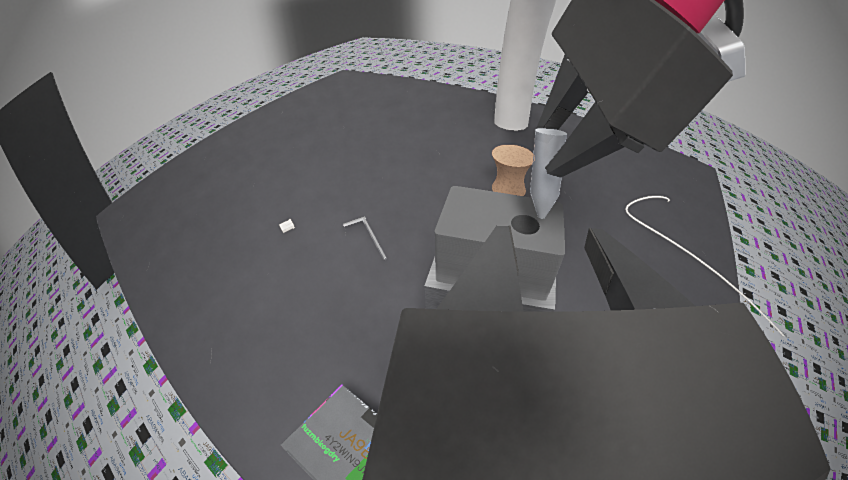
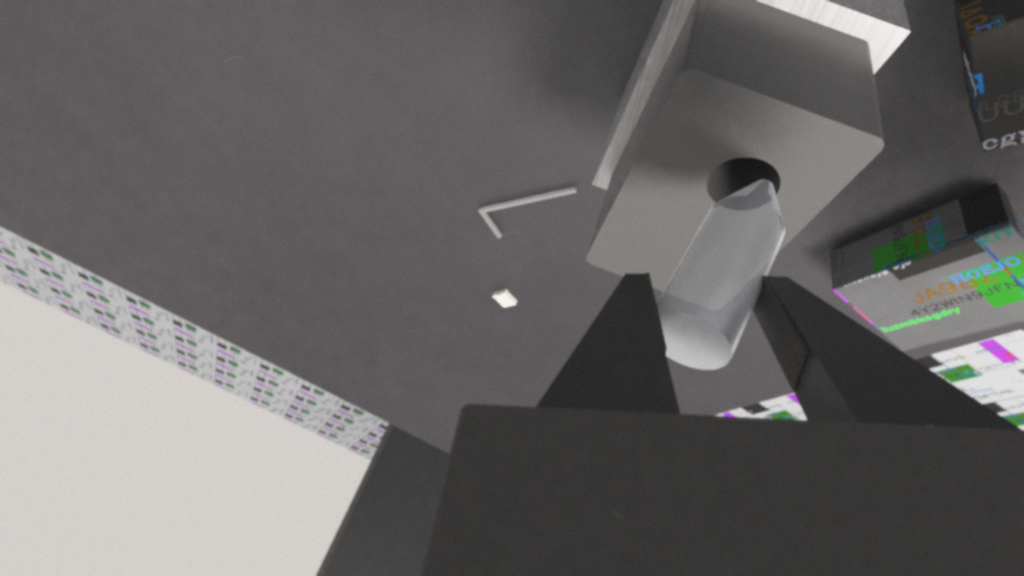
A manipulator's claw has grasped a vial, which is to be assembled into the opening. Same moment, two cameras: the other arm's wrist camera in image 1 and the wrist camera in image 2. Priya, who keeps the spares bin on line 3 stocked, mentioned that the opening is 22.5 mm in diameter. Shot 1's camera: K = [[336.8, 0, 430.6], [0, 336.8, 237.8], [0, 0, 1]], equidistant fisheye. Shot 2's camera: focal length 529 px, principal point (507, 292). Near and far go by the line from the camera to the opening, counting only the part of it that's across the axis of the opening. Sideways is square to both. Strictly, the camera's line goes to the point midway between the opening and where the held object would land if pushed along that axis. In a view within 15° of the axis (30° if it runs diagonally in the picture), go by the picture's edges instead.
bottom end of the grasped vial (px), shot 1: (541, 217)
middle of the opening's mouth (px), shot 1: (525, 224)
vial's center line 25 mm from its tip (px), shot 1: (545, 185)
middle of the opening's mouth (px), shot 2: (742, 185)
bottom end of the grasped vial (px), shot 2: (764, 186)
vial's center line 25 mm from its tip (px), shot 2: (737, 239)
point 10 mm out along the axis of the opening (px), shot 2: (740, 205)
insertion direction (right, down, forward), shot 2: [0.31, -0.77, 0.56]
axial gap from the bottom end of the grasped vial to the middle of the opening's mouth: 10.9 mm
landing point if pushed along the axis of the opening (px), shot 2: (765, 164)
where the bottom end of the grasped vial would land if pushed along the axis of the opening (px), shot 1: (538, 228)

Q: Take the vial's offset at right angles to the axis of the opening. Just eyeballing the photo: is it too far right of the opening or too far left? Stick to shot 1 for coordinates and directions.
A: It's too far right.

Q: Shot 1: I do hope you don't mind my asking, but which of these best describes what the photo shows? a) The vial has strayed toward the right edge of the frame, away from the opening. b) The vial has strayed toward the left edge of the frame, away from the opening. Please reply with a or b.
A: a

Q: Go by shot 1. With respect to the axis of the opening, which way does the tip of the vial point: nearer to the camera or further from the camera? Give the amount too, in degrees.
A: nearer, 13°

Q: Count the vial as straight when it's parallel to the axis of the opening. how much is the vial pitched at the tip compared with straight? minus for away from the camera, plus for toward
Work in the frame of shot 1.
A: +13°

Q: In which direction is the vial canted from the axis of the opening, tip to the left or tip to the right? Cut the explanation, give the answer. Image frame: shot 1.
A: right

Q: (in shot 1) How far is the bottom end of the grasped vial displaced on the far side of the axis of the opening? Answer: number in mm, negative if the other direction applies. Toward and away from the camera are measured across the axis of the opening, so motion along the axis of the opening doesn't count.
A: -0.5
